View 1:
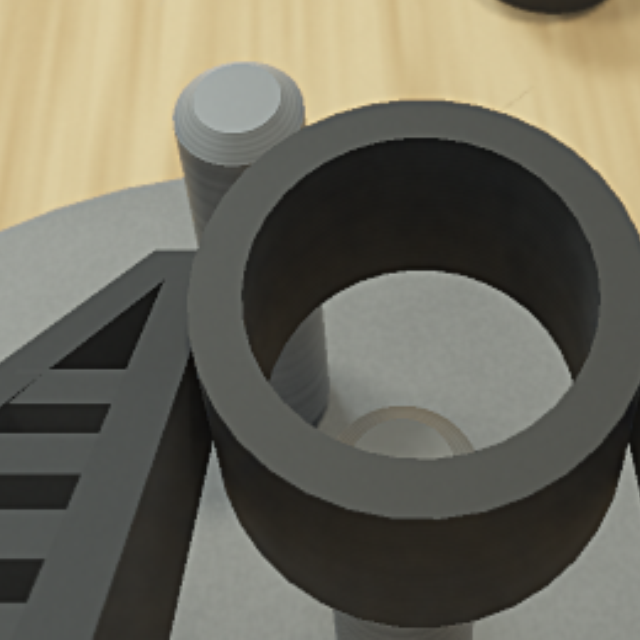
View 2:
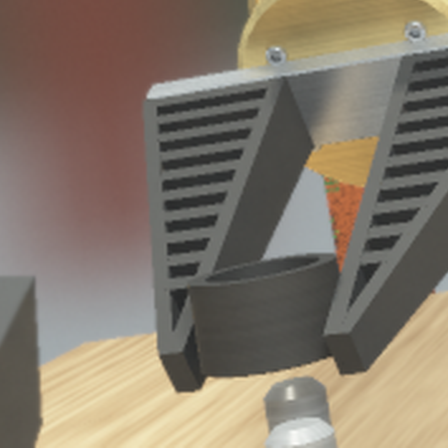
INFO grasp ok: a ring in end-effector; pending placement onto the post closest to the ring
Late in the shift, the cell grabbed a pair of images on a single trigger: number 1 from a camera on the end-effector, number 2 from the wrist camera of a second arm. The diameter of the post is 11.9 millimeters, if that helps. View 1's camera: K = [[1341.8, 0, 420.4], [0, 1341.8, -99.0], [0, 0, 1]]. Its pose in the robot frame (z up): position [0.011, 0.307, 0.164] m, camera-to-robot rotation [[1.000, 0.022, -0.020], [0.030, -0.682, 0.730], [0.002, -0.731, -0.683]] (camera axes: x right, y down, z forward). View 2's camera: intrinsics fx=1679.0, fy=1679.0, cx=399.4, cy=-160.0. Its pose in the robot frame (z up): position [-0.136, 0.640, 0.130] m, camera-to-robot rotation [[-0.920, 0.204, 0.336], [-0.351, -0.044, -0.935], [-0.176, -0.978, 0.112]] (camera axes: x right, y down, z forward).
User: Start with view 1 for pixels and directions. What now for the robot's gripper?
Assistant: It's lined up and straight, so slide it straight on.
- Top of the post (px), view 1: [401, 472]
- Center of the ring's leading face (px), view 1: [420, 409]
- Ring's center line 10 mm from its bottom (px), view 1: [420, 336]
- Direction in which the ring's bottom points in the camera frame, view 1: [0.00, 0.73, 0.68]
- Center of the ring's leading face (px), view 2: [276, 358]
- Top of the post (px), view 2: [292, 381]
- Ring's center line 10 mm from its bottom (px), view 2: [268, 303]
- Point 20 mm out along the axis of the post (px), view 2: [274, 274]
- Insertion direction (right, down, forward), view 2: [0.18, 0.98, -0.11]
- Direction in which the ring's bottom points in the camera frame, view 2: [0.17, 0.98, -0.11]
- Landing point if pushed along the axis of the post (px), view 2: [281, 385]
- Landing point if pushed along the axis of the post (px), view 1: [420, 442]

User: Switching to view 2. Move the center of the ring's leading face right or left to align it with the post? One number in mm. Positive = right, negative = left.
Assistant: 2.1

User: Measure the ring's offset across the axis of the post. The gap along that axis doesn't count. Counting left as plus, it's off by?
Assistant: 2.1 mm
